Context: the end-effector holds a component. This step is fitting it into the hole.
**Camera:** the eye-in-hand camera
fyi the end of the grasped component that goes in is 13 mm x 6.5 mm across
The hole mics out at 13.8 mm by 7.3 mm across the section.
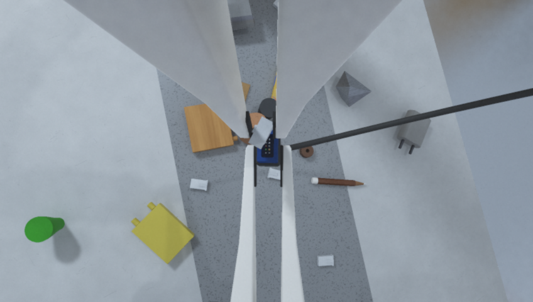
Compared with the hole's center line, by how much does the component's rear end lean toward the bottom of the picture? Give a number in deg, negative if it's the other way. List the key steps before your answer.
Tip at x=264, y=131
20 mm back along its center line: x=261, y=132
If it were straight, that would be at x=262, y=124
The difference has a component of 7.7 px toward the bottom of the picture
At about 1.99 px/mm, that's 7.7 / 1.99 = 3.9 mm
Its rear end leans asin(3.9 / 20) = 11° that way, so its tip points toward the top of the picture
=> 11
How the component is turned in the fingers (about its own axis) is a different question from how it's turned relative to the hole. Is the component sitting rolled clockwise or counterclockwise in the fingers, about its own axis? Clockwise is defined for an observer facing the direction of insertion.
Clockwise
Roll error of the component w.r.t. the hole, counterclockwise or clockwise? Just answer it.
Clockwise
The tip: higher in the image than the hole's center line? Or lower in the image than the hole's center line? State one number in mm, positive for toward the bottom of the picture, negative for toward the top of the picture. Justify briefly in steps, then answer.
Tip at x=264, y=131, hole at x=267, y=145
Gap along the axis ≈ 7.2 mm
Pushed straight in, it lands at x=265, y=133
Its miss has a component of 11.9 px toward the top of the picture
Scale that way ≈ 1.69 px/mm
Offset = 11.9 / 1.69 = 7.0 mm
=> -7.0
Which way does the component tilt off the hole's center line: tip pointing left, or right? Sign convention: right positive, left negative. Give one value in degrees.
1
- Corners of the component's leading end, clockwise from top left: x=264, y=118, x=275, y=124, x=264, y=144, x=254, y=139
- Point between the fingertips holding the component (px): x=262, y=134
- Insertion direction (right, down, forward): [0.04, 0.11, 0.99]
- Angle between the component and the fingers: 19°
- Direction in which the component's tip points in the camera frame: [0.06, -0.09, 0.99]
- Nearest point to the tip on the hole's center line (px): x=267, y=144
